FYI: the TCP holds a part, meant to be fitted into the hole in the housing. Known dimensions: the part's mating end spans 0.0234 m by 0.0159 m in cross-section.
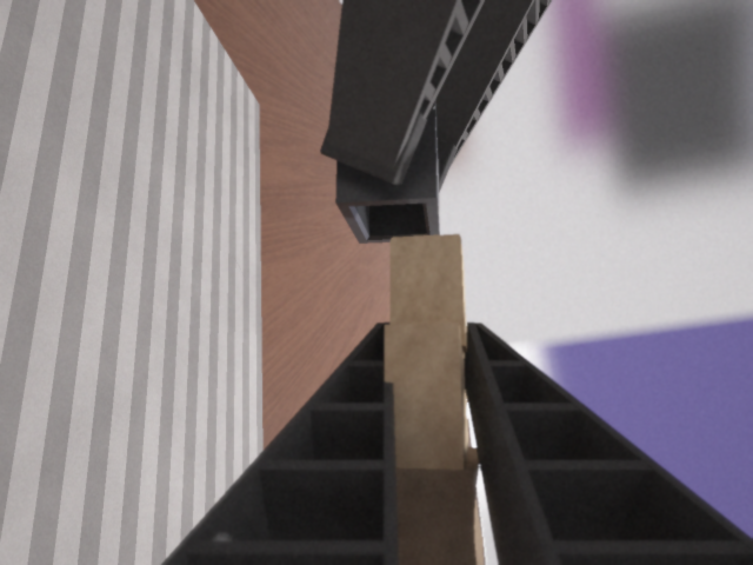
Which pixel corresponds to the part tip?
[429, 250]
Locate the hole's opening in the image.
[393, 223]
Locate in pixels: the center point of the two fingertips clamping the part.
[428, 349]
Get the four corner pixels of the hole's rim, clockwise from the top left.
[353, 207], [422, 204], [427, 236], [369, 239]
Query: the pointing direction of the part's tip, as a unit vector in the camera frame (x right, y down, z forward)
[0.00, -0.97, 0.23]
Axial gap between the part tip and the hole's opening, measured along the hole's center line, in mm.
9 mm
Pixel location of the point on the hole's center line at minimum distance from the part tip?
[393, 256]
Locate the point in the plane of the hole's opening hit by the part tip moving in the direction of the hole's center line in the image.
[429, 215]
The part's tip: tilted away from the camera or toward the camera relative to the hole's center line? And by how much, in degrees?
0 deg
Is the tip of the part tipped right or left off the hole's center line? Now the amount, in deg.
0 deg
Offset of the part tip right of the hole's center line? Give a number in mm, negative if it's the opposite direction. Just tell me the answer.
+9
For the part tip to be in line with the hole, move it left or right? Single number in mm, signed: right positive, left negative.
-9
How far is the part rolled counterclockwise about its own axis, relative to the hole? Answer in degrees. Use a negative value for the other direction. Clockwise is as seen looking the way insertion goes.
+3
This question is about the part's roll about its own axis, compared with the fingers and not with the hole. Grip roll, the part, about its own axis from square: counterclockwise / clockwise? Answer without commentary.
Counterclockwise
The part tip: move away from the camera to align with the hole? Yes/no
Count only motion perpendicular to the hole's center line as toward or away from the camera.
Yes
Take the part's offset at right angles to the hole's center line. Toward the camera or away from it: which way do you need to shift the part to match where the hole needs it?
Away
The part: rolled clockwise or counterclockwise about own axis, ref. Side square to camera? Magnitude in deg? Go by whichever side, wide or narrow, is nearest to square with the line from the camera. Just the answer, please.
5 deg counterclockwise
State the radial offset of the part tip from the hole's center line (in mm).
11
